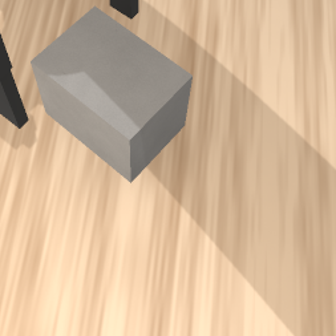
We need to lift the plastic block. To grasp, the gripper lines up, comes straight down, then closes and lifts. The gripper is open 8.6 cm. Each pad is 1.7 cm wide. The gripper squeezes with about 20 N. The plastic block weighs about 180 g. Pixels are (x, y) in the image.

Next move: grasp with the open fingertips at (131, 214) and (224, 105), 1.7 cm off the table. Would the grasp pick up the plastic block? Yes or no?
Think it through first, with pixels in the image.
Way in: clear.
Between the pads: nothing. They close 0.6 cm to the side of it.
Answer: No
